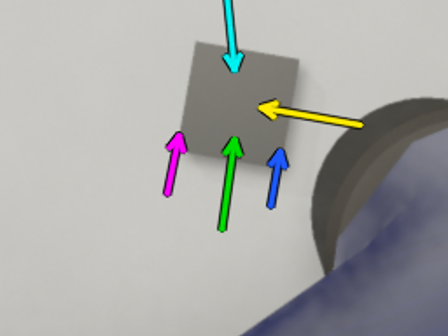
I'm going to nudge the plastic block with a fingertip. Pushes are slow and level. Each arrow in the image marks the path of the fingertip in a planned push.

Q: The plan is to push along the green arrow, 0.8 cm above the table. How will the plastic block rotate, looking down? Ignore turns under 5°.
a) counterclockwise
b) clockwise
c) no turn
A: c
